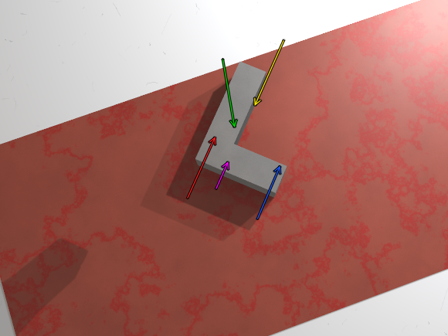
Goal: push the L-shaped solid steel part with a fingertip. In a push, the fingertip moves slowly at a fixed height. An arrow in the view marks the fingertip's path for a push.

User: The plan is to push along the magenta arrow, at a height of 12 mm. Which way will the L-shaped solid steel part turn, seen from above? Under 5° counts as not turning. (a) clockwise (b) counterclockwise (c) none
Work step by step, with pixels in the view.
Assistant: The push goes from [216, 188] to [227, 162].
In the view, it goes mostly up.
The center of mass is at [239, 136].
The push's line passes through the center of mass.
Pushing up, through the center of mass, slides it with almost no turn.
Answer: c
